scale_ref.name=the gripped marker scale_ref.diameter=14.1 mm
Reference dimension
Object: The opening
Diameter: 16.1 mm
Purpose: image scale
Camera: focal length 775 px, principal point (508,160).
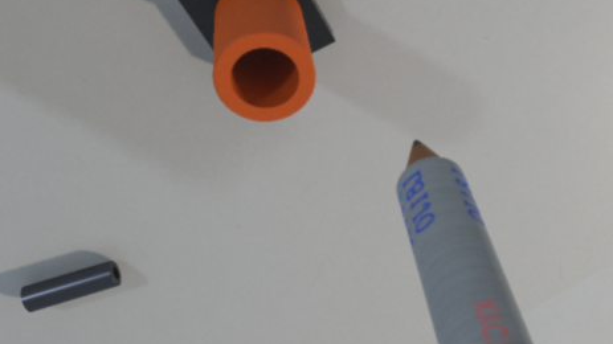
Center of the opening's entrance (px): (265,78)
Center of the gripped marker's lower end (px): (416,142)
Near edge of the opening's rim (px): (256,48)
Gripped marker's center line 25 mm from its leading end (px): (439,209)
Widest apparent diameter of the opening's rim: 69 px
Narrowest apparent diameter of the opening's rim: 60 px
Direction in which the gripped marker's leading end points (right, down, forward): [-0.27, -0.54, 0.80]
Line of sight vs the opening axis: 24°
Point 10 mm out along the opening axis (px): (267,95)

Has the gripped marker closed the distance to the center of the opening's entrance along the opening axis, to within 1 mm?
No
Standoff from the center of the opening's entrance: 35.6 mm
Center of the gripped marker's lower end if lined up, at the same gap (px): (272,148)
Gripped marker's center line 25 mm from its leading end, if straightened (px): (442,204)

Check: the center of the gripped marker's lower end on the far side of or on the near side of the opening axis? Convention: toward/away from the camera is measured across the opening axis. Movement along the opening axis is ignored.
Far side

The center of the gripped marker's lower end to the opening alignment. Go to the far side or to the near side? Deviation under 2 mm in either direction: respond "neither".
Near side

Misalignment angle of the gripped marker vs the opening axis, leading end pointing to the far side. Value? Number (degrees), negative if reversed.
-3

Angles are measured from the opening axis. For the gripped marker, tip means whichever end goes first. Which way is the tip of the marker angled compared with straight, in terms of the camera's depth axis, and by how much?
Toward the camera, 3°

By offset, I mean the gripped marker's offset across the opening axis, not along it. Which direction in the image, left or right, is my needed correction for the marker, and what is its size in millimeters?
Left, 29.3 mm

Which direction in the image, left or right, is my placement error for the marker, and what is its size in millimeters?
Right, 29.3 mm

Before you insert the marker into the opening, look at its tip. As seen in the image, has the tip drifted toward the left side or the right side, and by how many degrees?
The right side, 2 degrees

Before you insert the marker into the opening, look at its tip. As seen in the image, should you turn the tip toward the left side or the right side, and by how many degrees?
The left side, 2 degrees
